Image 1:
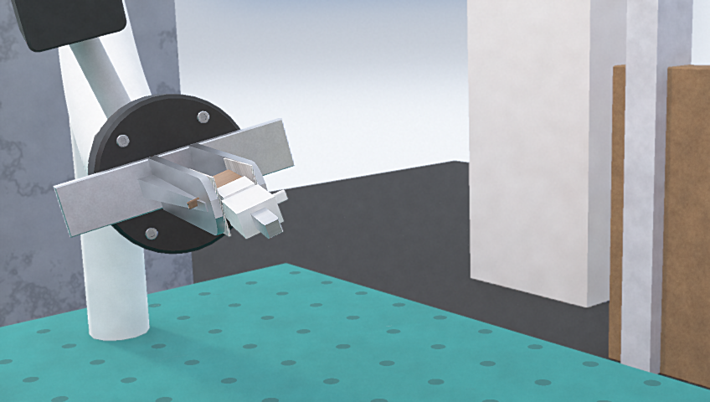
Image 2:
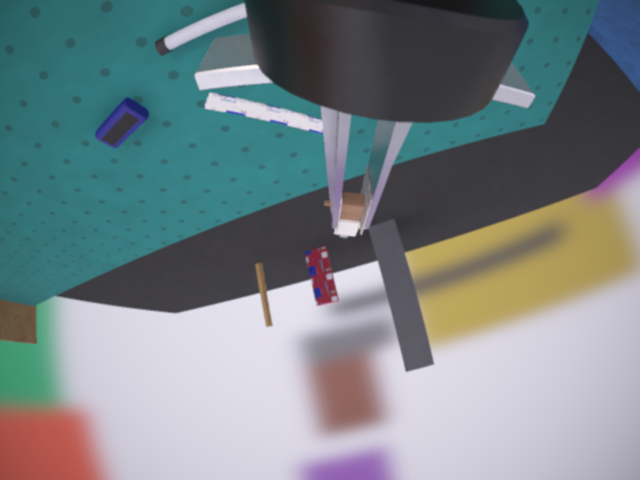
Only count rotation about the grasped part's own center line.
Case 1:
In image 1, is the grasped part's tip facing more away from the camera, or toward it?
Toward
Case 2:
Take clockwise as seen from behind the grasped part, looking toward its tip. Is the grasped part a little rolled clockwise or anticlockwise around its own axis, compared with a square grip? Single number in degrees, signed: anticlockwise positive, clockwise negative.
-7
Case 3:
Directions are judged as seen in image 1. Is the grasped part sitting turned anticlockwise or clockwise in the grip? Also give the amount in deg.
7° anticlockwise
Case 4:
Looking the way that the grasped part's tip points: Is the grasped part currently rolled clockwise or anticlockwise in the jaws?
Clockwise
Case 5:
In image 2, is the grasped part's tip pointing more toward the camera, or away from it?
Away
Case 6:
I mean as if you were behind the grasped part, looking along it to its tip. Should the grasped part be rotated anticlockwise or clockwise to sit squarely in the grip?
Anticlockwise
